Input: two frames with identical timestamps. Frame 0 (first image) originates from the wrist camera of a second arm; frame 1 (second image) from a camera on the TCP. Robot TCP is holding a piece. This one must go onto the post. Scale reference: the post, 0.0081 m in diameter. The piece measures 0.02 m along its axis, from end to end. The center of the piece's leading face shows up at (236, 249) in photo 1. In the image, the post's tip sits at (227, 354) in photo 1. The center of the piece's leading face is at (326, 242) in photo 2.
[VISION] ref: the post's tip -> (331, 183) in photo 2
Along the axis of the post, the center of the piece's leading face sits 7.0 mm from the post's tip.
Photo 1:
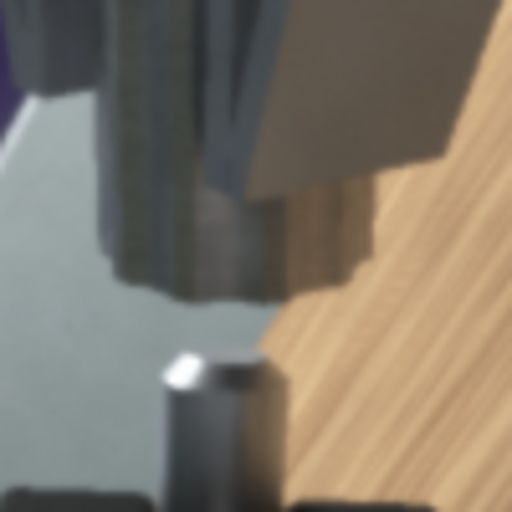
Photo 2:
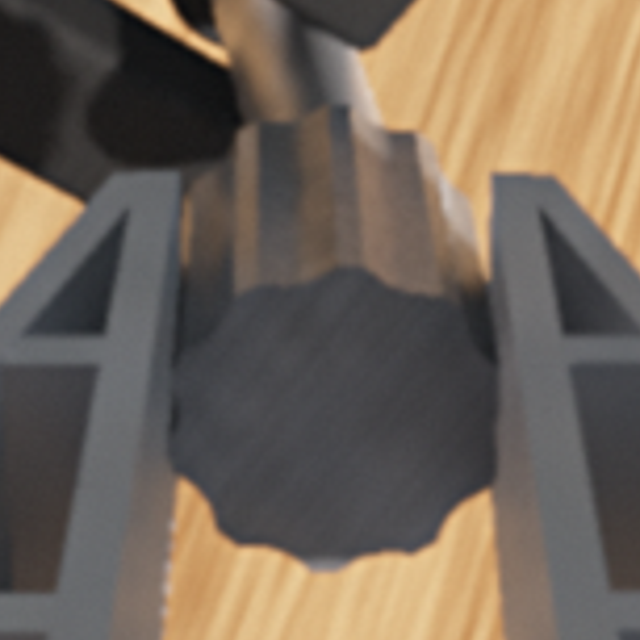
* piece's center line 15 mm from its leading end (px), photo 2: (334, 370)
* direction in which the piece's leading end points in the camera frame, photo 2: [-0.05, -0.31, 0.95]
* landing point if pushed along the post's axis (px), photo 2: (306, 173)
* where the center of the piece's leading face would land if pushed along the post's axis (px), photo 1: (231, 360)
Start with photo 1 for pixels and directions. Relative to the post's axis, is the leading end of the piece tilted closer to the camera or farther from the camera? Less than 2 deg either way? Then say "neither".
farther
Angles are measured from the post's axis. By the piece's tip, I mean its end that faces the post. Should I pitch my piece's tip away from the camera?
No.
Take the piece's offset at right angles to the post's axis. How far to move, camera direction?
1.8 mm away from the camera.
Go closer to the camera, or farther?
Farther.
